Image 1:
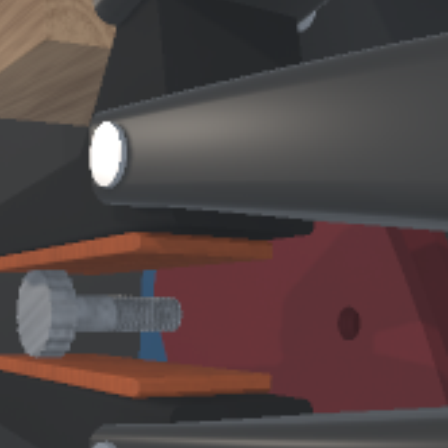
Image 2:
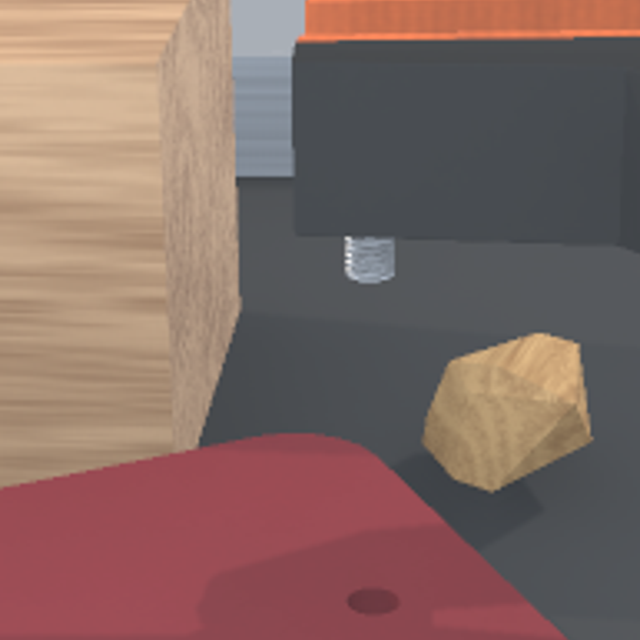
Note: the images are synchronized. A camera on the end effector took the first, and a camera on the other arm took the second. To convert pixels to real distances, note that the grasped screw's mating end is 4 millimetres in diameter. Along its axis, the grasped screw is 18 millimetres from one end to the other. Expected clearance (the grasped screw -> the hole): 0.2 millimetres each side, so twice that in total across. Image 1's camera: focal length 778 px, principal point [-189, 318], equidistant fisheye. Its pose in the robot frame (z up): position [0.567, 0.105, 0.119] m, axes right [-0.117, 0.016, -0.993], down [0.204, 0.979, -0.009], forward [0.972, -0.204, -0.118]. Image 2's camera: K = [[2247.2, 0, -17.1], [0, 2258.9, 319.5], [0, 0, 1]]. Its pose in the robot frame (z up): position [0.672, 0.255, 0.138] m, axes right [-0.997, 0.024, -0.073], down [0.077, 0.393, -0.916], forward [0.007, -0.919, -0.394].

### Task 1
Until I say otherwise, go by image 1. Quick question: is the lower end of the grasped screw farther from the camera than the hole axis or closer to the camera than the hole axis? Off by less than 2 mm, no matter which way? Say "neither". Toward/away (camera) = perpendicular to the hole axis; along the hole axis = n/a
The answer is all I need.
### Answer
neither
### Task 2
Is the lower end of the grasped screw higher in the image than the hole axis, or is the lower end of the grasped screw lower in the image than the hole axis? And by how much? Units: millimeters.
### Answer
1 mm higher
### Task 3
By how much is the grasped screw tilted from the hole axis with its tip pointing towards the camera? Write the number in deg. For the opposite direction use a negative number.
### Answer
0
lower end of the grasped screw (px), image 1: [173, 314]
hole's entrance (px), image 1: [348, 323]
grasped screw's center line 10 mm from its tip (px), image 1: [98, 313]
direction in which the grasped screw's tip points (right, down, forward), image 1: [0.99, 0.01, 0.12]
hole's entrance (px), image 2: [373, 601]
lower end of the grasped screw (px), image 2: [370, 273]
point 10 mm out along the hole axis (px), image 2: [372, 496]
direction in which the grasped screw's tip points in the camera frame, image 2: [0.07, 0.92, 0.39]
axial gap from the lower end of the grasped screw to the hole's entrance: 30 mm
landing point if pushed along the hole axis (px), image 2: [372, 596]
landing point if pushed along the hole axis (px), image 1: [348, 317]
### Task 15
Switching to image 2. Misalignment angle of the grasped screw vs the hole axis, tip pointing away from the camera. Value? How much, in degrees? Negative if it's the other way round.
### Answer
0
